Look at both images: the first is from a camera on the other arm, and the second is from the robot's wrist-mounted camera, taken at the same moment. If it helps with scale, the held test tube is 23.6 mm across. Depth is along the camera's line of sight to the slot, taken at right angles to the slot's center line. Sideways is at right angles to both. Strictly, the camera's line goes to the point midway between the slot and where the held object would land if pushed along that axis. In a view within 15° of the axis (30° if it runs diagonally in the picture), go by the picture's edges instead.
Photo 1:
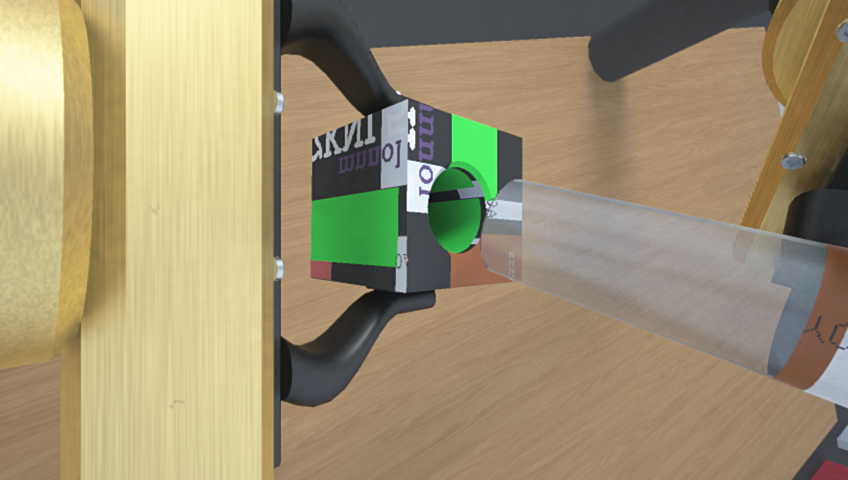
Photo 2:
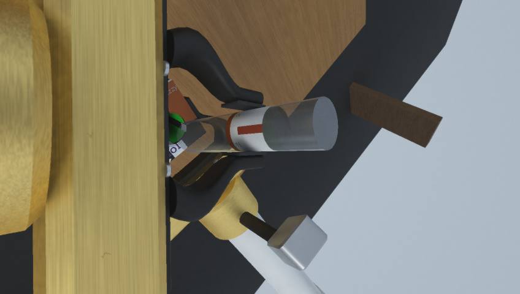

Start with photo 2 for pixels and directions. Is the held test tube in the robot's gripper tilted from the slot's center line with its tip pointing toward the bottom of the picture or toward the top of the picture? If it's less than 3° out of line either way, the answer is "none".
down

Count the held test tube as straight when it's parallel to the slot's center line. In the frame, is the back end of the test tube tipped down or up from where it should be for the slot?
up

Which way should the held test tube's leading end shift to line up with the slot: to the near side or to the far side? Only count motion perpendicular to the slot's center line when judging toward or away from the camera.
near side
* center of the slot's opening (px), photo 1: (462, 210)
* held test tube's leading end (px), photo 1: (503, 225)
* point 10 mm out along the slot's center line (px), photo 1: (490, 208)
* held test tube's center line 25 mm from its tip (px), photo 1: (608, 256)
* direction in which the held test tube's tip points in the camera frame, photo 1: [-0.76, -0.28, 0.58]
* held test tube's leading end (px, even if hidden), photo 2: (190, 136)
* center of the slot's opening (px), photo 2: (171, 129)
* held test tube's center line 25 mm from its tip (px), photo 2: (210, 134)
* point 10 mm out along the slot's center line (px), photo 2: (176, 132)
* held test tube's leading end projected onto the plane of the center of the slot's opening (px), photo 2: (180, 130)
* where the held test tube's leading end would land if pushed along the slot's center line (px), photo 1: (450, 227)

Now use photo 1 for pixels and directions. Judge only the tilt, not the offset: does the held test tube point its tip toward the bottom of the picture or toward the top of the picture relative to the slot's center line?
up

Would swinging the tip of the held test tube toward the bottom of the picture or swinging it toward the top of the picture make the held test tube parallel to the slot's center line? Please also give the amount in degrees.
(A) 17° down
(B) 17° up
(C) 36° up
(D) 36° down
A
